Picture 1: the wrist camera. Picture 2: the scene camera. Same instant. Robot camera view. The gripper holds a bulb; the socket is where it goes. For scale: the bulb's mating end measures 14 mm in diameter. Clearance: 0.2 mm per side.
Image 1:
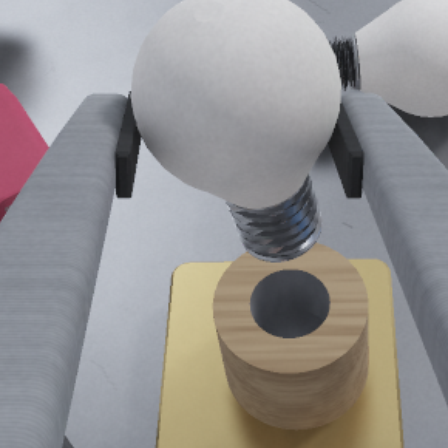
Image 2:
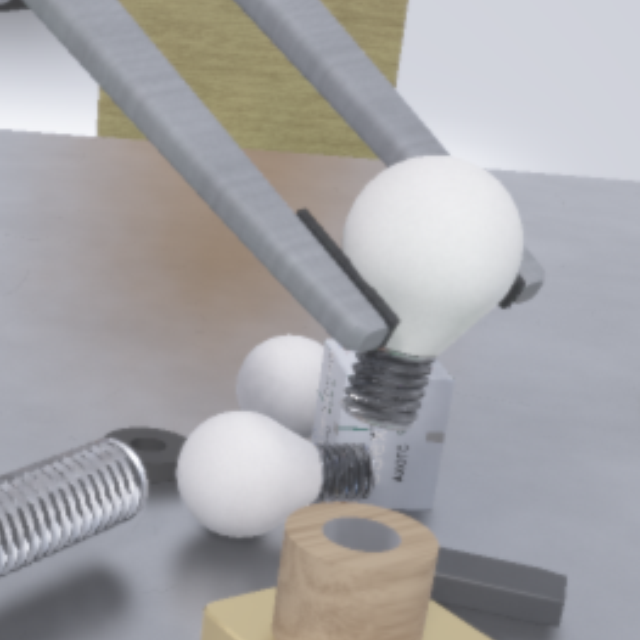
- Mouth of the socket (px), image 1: (289, 302)
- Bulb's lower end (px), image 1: (281, 230)
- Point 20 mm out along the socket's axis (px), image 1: (282, 237)
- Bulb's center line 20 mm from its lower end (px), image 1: (254, 146)
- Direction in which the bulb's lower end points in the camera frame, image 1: [0.26, 0.70, 0.67]
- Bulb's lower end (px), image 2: (376, 416)
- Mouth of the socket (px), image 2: (361, 534)
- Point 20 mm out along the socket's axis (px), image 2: (377, 433)
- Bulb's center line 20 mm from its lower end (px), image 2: (410, 309)
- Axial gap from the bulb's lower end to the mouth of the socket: 23.0 mm
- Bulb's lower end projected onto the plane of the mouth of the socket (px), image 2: (358, 532)
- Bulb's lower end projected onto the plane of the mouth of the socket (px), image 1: (290, 306)
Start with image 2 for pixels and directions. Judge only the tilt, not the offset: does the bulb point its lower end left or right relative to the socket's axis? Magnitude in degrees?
8° left
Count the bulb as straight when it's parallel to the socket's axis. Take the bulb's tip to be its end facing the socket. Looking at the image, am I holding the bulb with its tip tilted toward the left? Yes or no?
Yes
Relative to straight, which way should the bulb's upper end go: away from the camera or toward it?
Its upper end should go toward the camera.
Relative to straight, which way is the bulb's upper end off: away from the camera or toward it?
Its upper end is off away from the camera.
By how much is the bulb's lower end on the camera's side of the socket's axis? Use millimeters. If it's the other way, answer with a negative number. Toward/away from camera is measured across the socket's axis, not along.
-0.5
